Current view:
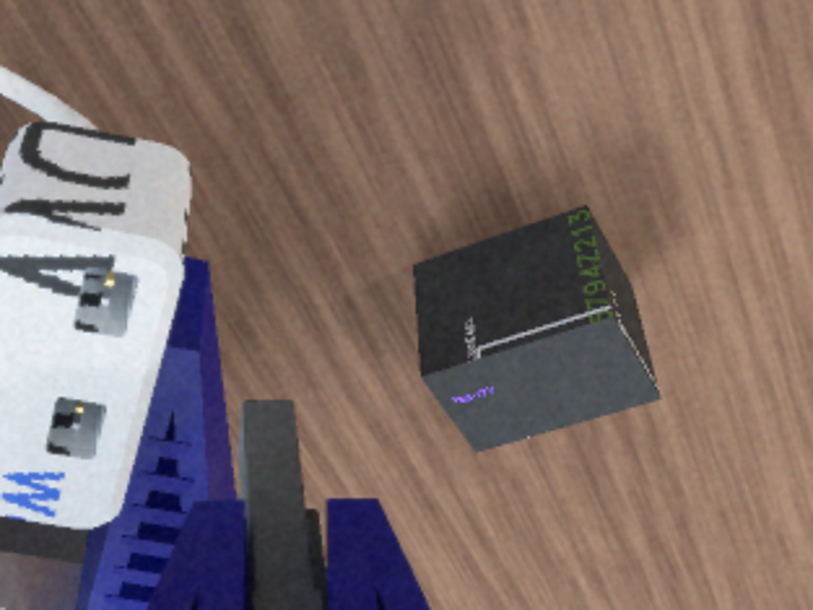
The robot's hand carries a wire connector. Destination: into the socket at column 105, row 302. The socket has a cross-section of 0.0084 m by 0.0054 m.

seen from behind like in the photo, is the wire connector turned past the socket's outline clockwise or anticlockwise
anticlockwise
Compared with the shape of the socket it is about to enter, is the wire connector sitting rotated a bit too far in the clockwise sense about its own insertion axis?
No
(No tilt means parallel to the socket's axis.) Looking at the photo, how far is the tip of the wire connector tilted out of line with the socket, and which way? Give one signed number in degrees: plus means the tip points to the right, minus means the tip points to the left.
-4.9°
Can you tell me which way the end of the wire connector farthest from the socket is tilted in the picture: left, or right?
Right
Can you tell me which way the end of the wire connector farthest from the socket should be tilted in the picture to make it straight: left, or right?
Left
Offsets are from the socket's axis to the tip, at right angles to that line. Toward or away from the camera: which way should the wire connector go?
Toward the camera
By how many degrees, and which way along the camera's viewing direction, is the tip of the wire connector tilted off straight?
6.6° toward the camera
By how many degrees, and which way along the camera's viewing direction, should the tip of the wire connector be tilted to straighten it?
6.6° away from the camera
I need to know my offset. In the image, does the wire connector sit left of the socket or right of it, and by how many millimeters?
Right of it, 16 mm
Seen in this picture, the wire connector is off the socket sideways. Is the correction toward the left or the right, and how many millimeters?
Toward the left, 16 mm
